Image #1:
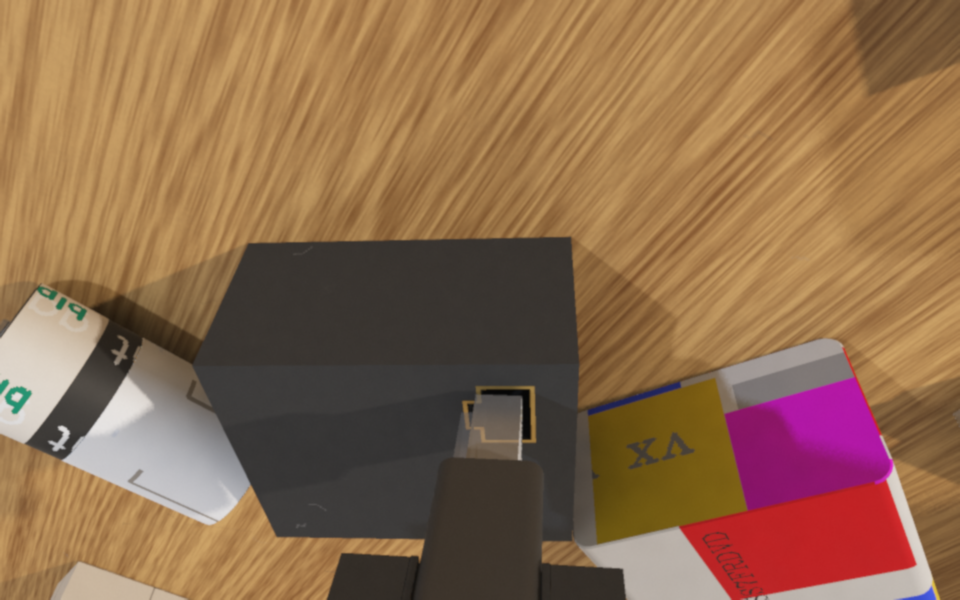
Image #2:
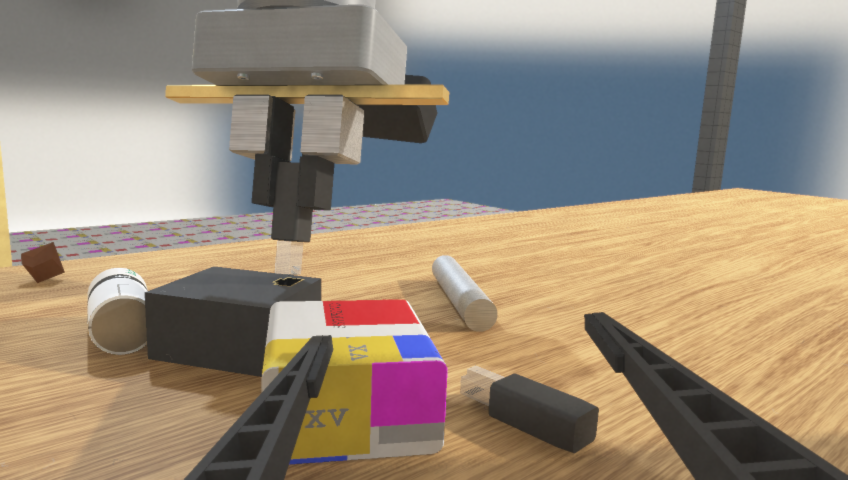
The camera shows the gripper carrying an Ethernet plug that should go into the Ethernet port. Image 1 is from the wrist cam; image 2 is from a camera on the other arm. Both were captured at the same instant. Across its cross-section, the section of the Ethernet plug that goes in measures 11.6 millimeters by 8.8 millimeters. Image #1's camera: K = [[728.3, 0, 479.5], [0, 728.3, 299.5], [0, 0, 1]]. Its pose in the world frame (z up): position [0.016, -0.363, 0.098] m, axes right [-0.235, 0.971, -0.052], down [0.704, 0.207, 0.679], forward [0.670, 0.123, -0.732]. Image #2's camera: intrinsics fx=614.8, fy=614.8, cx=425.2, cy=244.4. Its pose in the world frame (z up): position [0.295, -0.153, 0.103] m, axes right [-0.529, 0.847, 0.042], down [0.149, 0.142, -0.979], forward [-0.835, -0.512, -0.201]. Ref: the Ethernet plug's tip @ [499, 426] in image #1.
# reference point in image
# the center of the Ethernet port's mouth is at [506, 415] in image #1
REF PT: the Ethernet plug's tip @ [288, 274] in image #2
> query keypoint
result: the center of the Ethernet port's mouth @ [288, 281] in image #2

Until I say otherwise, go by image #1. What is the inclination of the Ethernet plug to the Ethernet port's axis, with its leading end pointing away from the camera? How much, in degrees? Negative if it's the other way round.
+13
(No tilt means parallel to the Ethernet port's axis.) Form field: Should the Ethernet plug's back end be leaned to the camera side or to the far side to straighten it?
The back end should be leaned 13° to the far side.
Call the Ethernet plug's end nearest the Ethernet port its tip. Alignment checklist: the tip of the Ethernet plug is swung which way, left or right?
right
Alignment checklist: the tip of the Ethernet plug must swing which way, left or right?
left
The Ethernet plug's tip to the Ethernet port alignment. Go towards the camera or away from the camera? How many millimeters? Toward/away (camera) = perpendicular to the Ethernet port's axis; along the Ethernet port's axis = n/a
1.2 mm away
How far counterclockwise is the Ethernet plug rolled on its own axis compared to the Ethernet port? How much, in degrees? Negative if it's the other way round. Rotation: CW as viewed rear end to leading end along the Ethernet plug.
-2
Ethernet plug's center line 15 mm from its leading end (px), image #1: [491, 501]
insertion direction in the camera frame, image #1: [0.05, -0.68, 0.73]
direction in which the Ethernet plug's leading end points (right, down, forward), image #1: [0.09, -0.50, 0.86]
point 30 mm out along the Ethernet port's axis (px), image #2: [288, 215]
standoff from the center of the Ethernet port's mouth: 3.0 mm
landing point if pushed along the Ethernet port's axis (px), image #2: [288, 281]
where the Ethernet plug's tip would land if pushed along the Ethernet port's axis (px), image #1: [499, 410]
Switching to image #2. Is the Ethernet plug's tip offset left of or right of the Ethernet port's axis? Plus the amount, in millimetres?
0.3 mm left
